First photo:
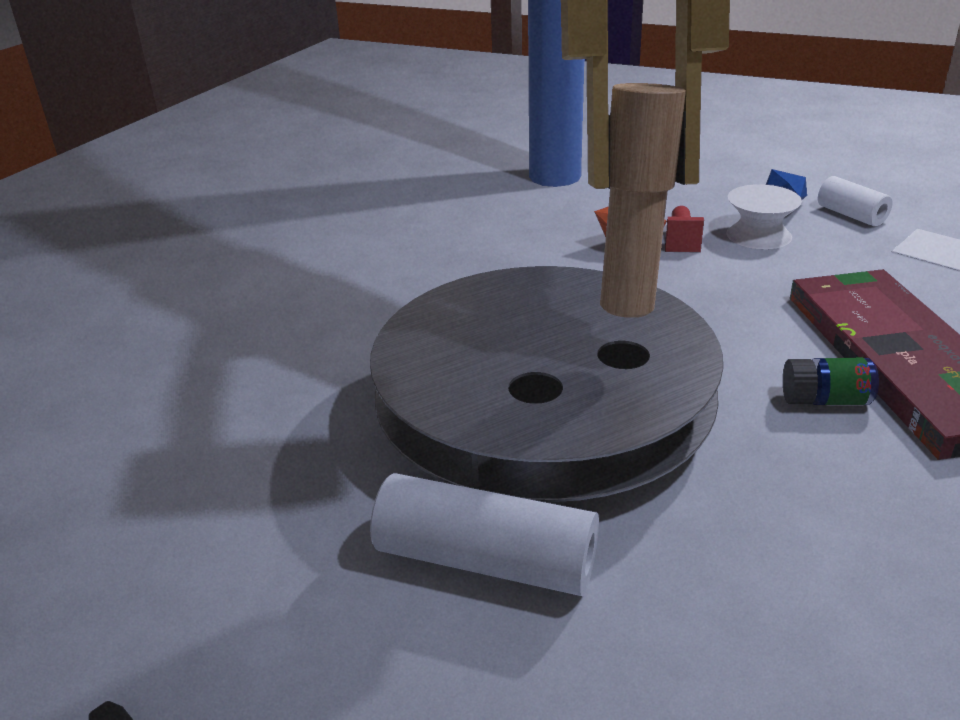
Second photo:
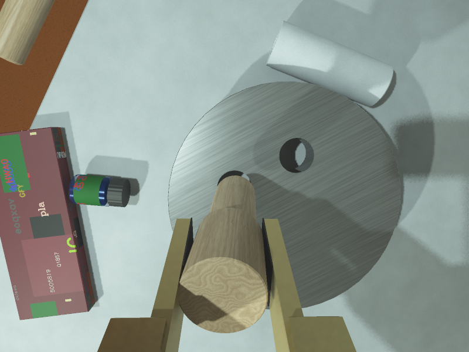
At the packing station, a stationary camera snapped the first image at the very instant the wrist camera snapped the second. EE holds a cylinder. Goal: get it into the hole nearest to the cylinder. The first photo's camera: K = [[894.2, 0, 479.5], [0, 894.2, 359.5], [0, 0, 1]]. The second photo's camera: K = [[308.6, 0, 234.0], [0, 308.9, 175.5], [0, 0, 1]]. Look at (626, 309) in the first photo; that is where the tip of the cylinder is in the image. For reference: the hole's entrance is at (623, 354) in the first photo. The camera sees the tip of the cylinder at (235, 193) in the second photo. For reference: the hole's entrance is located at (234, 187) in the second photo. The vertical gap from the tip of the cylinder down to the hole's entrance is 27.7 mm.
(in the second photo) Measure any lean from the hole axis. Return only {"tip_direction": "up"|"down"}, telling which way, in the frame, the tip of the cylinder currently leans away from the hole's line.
{"tip_direction": "up"}

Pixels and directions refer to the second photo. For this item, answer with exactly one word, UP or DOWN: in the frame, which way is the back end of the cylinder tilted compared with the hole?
DOWN

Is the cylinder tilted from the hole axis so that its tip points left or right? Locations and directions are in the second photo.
right

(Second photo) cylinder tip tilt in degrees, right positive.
4

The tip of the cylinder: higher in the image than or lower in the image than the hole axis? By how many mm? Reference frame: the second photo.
higher, 1 mm

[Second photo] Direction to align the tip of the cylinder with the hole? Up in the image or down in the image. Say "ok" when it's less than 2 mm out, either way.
ok

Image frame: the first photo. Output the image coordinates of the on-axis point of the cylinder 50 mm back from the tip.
(636, 211)

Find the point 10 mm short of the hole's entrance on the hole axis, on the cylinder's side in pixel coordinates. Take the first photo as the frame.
(624, 338)

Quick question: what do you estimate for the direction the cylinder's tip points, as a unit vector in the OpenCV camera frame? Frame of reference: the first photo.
[-0.03, 0.91, 0.41]

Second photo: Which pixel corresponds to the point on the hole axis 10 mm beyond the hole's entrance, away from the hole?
(234, 190)

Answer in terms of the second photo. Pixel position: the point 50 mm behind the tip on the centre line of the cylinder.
(231, 226)

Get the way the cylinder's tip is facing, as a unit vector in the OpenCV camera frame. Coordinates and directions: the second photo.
[0.05, -0.30, 0.95]

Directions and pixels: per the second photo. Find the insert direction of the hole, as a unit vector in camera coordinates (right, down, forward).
[-0.03, -0.14, 0.99]

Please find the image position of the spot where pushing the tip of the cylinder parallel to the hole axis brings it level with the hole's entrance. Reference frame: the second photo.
(234, 186)

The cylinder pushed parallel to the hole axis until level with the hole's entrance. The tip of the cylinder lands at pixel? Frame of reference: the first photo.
(623, 355)
